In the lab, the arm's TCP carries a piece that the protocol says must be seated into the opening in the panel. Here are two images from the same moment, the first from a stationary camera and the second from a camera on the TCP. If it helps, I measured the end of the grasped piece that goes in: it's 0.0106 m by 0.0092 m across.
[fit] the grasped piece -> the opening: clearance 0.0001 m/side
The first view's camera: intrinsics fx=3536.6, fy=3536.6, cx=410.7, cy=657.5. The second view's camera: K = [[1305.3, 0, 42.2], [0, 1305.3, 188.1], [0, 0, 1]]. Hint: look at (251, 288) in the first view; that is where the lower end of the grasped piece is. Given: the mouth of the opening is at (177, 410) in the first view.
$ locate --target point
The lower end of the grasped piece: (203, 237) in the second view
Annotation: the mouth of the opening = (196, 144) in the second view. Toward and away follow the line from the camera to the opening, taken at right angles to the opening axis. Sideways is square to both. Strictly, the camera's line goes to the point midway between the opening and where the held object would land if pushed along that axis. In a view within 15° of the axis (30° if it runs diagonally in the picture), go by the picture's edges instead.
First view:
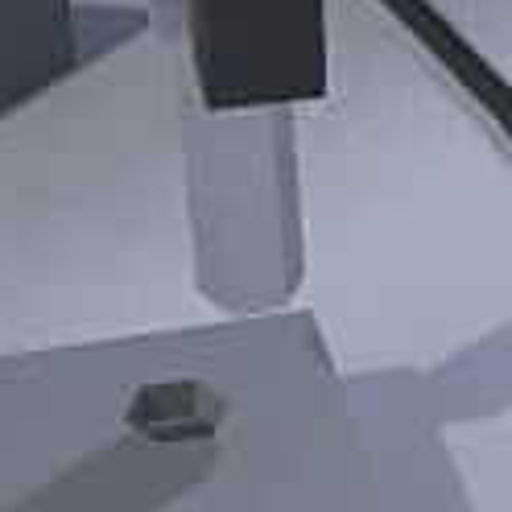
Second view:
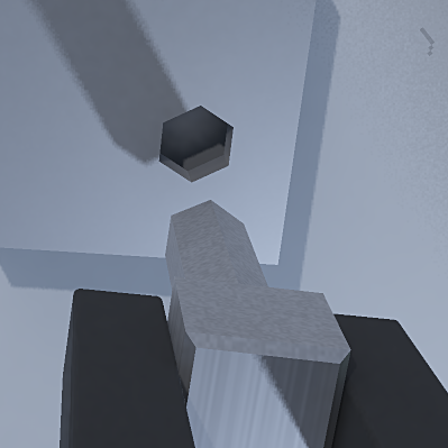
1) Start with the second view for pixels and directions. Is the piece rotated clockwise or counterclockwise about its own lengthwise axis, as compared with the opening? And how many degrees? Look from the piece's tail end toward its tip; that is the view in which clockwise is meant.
2° clockwise

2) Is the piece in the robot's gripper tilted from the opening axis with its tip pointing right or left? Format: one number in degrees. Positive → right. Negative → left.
1

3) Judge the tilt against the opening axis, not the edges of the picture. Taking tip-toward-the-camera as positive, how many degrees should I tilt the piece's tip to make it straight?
3 degrees

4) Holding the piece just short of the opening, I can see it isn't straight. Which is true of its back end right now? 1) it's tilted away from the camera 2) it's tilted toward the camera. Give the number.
2

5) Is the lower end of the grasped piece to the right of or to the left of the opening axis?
Left

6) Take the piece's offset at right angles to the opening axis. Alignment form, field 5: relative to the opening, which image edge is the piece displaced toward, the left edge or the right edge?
Left edge

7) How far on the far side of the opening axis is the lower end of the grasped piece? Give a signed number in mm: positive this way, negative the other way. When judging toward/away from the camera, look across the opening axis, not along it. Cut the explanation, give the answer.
7

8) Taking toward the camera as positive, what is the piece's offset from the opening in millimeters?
-7 mm
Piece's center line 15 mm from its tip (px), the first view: (240, 163)
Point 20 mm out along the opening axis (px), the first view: (167, 245)
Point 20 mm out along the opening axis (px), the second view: (216, 196)
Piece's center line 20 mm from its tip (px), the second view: (220, 296)
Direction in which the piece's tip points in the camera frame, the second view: [0.02, -0.30, 0.95]
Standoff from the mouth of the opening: 13 mm
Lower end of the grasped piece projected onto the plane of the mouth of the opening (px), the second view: (191, 200)
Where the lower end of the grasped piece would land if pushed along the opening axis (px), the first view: (256, 396)
